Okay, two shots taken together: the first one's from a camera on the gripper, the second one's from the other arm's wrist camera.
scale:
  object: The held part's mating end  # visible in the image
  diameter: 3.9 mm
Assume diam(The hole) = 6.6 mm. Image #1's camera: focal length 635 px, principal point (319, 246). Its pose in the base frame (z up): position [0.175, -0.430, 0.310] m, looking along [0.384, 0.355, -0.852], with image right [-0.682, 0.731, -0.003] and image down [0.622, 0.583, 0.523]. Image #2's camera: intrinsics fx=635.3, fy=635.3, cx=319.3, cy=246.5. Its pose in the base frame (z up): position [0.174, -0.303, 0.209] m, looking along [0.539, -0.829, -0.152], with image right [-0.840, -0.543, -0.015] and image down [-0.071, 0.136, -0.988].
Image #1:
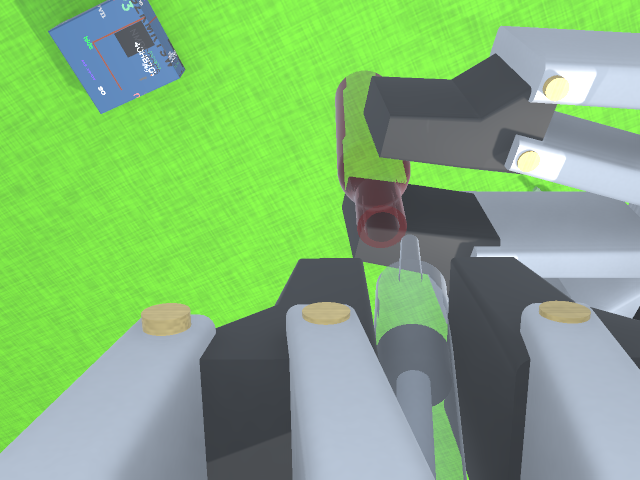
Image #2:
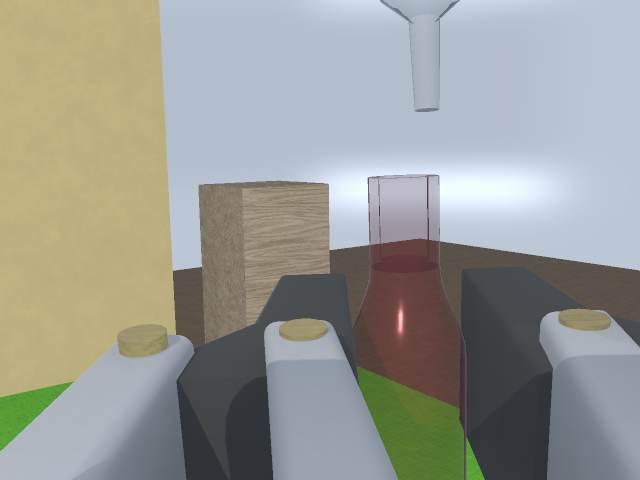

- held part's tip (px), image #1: (409, 242)
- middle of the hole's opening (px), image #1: (381, 227)
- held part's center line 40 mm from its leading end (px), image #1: (414, 410)
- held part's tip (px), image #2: (427, 110)
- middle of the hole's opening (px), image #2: (403, 176)
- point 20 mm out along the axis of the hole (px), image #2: (400, 19)
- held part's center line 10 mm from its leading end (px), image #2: (424, 29)
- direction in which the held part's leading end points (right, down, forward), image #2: [0.04, 1.00, 0.05]
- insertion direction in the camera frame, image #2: [0.04, 0.99, 0.15]
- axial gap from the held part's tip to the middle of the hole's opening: 8.3 mm
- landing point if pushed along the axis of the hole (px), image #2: (427, 176)
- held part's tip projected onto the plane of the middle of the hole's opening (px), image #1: (404, 218)

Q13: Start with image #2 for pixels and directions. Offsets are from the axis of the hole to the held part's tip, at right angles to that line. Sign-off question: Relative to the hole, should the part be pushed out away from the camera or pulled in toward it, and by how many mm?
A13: Out away from the camera, 3.3 mm

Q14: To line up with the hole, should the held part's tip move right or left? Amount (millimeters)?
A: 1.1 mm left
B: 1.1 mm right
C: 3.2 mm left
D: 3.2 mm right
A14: C

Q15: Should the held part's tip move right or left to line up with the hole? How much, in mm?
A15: left, 3.2 mm

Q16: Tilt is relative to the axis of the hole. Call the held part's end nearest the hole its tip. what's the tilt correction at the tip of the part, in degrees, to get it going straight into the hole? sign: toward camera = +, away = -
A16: -6°
